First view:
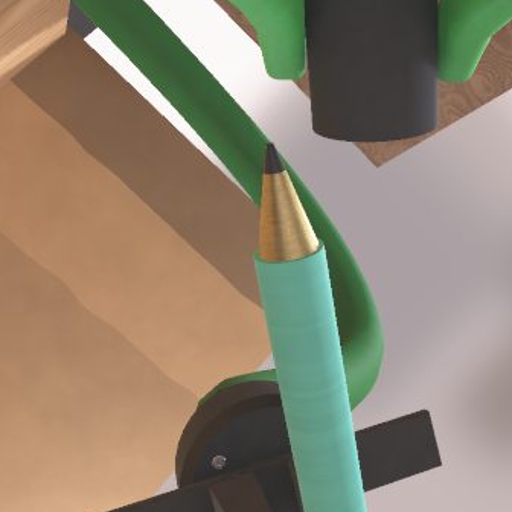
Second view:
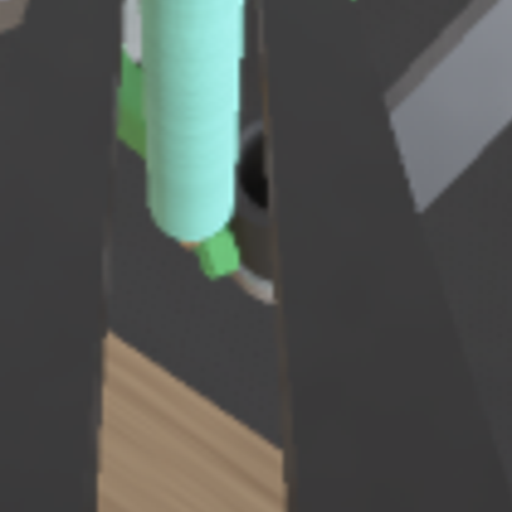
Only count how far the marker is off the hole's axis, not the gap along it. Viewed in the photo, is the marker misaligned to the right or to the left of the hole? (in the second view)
Left
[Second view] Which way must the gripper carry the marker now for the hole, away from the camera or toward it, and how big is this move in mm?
Away from the camera, 12 mm.
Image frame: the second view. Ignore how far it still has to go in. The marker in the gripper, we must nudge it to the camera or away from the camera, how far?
Away from the camera, 12 mm.
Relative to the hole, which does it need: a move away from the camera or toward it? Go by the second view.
away
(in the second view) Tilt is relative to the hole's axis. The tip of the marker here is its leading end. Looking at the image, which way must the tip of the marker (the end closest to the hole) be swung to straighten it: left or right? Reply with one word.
right
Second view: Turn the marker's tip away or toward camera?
away
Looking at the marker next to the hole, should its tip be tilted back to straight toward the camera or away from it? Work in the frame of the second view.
Its tip should be tilted back away from the camera.
